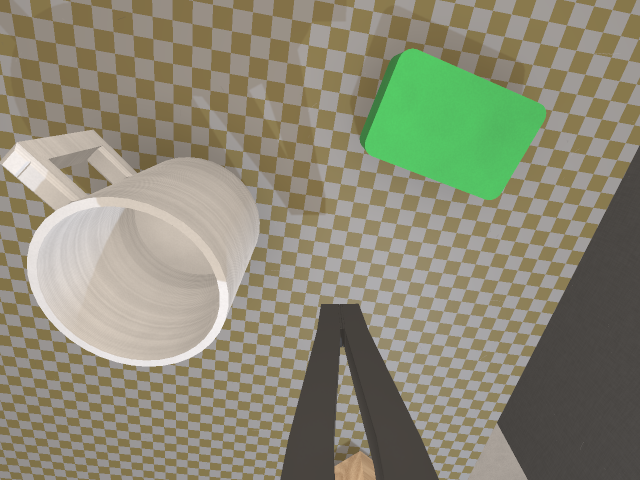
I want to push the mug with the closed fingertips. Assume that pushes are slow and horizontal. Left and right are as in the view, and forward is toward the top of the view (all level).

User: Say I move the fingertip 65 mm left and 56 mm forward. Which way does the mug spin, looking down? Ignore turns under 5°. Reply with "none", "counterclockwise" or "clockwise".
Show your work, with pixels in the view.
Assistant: The push goes from (339, 312) to (193, 206).
In the view, it goes mostly left.
The center of mass is at (166, 235). Projected to the push's height, it's at (148, 252).
The push's line passes above the center of mass.
Pushing left, above the center of mass, turns it counterclockwise.
Answer: counterclockwise

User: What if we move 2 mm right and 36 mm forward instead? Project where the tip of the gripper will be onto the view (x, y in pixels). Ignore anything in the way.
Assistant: (346, 248)

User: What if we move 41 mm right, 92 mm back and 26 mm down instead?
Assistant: (394, 402)

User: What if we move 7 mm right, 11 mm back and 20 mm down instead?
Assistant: (349, 307)

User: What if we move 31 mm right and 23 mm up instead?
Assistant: (413, 343)

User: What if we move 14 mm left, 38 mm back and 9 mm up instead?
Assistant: (311, 383)
